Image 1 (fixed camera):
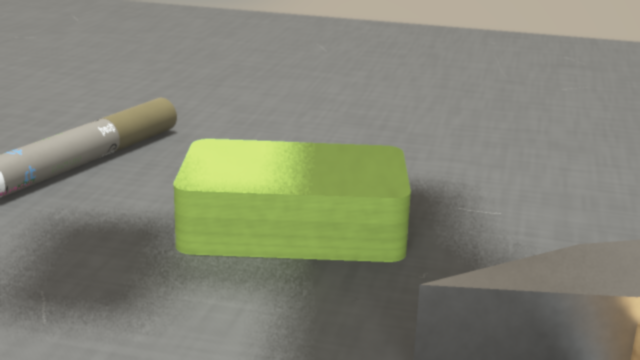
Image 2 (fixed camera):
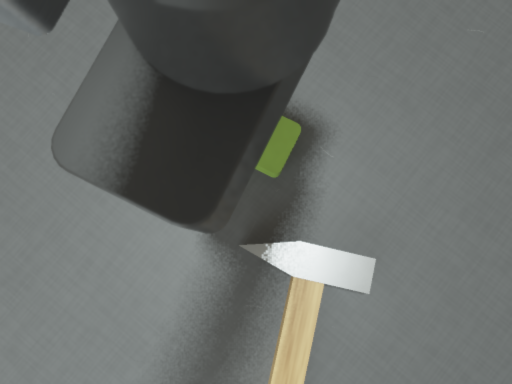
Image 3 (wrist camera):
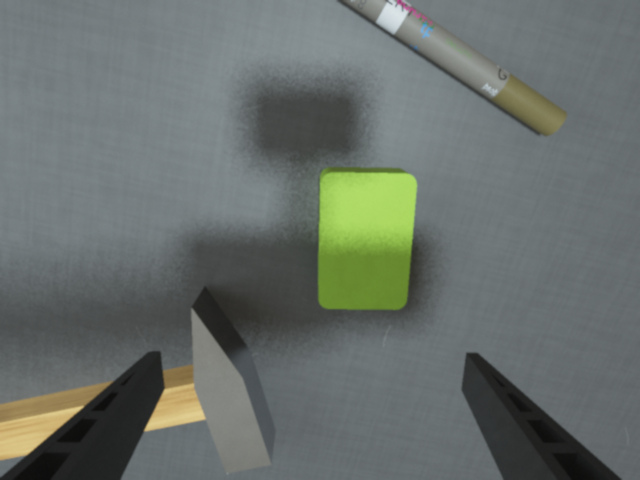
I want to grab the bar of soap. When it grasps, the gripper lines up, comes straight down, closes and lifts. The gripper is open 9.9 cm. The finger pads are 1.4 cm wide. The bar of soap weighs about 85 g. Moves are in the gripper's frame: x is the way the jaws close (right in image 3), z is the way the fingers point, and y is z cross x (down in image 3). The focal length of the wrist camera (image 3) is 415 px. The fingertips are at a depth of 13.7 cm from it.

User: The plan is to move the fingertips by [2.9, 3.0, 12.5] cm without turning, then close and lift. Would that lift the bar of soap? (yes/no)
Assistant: yes
